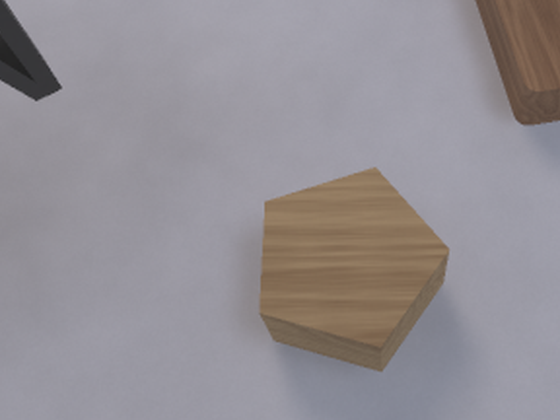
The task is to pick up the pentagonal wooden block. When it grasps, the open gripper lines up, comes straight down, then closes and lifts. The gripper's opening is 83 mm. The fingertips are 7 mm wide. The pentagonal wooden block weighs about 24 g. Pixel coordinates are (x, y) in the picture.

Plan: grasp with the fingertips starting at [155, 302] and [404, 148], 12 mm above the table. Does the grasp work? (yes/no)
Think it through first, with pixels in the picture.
Way in: clear.
The fingers overlap it by 12 mm from their tips.
They only catch its edge, so the first finger pushes it aside.
Answer: no
